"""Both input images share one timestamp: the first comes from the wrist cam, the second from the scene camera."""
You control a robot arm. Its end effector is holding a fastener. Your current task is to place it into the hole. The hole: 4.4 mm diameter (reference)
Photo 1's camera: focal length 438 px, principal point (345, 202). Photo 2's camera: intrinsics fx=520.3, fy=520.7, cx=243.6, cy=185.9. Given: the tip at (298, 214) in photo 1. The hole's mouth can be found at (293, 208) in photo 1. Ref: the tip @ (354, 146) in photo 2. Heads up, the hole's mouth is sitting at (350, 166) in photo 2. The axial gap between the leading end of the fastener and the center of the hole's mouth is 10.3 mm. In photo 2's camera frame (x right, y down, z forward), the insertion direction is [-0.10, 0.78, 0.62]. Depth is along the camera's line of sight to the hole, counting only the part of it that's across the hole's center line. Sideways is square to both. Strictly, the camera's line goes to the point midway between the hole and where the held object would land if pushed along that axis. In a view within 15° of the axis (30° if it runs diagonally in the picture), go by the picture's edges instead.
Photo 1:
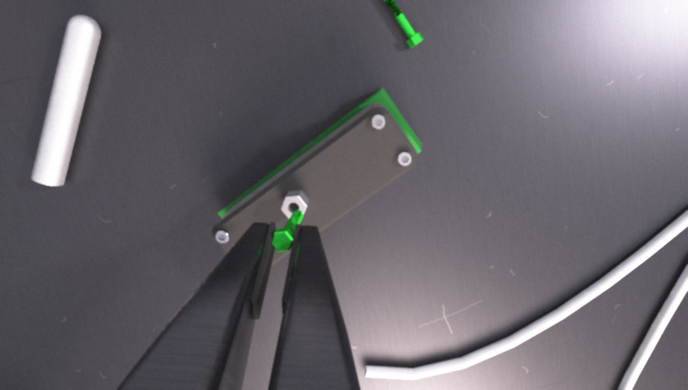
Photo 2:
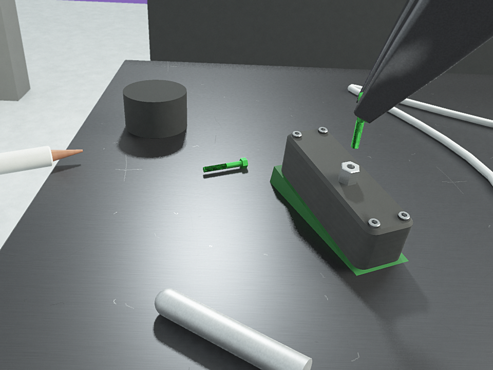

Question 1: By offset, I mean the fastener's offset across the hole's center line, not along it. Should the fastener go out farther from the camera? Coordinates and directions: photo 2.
No

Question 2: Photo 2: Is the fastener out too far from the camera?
Yes

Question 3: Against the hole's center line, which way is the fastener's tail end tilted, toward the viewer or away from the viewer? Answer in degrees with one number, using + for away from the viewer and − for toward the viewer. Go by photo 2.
-2
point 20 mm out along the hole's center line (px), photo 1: (285, 225)
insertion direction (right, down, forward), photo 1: [0.03, -0.28, 0.96]
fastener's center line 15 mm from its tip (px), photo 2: (360, 122)
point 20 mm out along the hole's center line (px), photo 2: (359, 134)
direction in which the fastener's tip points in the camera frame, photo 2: [-0.05, 0.77, 0.63]
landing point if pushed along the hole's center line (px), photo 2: (350, 163)
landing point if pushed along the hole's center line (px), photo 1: (301, 206)
